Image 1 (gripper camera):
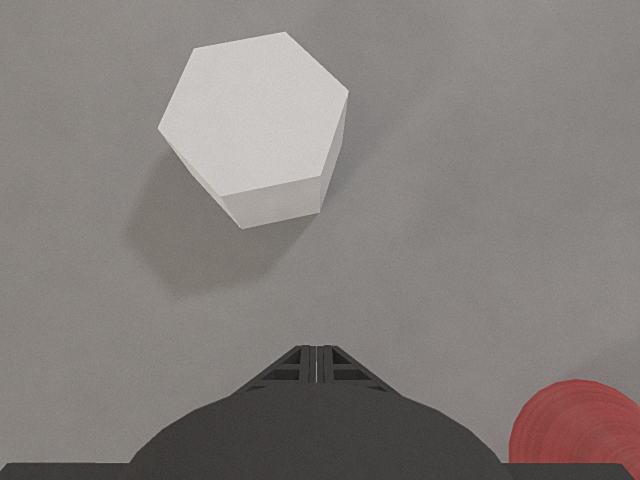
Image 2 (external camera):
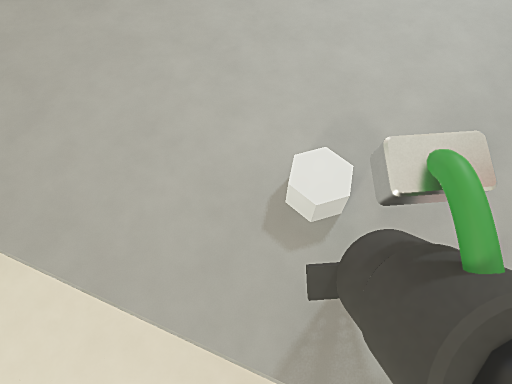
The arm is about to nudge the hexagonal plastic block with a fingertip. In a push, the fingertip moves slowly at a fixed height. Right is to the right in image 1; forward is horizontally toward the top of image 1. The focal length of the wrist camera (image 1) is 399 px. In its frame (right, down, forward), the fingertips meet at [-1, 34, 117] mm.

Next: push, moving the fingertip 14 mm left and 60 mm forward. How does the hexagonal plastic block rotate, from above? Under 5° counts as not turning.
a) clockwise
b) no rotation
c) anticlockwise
b

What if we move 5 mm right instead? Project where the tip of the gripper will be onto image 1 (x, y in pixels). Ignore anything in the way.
[331, 354]

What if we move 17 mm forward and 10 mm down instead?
[317, 298]

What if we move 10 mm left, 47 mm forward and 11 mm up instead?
[282, 192]

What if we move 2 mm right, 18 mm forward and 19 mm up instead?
[325, 285]

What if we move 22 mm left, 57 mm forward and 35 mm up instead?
[227, 117]

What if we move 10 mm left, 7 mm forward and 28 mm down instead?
[288, 330]
